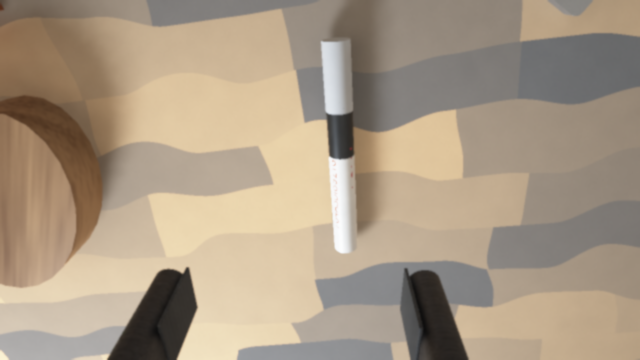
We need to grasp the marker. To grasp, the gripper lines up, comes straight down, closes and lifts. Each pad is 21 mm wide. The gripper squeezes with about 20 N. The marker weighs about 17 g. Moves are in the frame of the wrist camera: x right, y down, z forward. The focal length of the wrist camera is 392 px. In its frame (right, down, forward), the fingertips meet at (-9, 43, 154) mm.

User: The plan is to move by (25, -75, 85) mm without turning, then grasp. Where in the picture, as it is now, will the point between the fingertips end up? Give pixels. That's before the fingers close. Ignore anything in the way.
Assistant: (345, 127)

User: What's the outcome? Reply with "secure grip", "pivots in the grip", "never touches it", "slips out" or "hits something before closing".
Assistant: secure grip

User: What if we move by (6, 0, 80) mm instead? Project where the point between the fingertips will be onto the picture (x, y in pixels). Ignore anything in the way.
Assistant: (315, 251)

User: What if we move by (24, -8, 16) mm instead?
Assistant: (353, 260)
